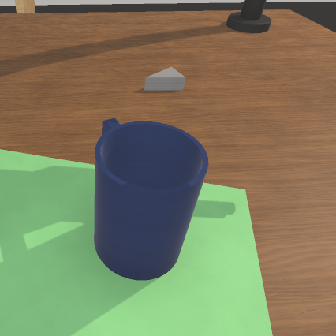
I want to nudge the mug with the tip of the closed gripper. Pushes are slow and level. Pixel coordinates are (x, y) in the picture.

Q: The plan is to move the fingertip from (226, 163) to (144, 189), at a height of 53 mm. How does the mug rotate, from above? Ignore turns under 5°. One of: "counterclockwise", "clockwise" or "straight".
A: straight
